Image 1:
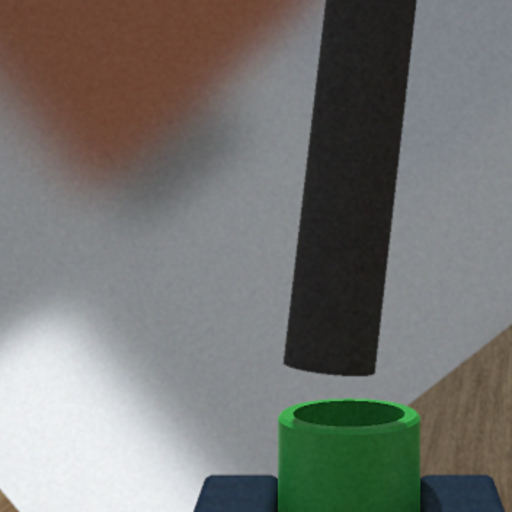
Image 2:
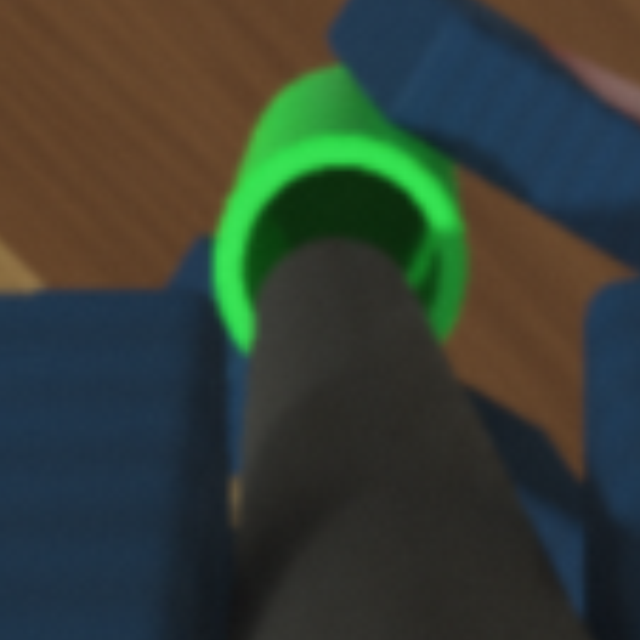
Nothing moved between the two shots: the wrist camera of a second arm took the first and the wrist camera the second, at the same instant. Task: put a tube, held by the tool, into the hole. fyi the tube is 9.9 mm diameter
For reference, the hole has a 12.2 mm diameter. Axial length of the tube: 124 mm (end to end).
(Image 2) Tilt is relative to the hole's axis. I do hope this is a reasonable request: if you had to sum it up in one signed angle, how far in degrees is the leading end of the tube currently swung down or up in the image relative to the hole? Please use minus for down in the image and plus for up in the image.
-6°

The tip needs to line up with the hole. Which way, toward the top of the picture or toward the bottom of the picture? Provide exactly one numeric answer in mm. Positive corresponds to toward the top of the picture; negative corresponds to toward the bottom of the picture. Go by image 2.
2.4

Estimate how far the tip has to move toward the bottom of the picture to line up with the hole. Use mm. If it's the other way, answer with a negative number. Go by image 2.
-2.4

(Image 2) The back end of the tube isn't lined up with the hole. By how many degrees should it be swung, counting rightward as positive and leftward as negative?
-3°

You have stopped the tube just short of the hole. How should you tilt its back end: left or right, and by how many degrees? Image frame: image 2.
Left, 3°

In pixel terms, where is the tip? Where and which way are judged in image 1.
[329, 367]

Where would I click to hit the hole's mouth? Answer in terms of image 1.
[349, 412]

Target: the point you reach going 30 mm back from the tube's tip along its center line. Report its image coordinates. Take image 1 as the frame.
[360, 90]

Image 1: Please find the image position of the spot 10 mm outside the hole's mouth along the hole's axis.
[349, 320]

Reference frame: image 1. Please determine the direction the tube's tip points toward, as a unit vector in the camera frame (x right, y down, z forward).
[-0.11, 0.99, -0.04]

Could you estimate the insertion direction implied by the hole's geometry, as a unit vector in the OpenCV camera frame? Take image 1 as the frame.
[0.00, 1.00, -0.02]

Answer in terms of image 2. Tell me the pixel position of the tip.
[336, 326]

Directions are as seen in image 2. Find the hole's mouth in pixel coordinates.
[341, 266]

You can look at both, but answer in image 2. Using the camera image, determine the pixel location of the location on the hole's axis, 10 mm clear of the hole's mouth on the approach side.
[337, 302]

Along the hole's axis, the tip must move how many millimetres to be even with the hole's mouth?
5.0 mm

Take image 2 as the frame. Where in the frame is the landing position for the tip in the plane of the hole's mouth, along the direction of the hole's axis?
[338, 307]

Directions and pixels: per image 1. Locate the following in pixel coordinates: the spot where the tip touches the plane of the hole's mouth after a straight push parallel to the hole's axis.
[329, 415]
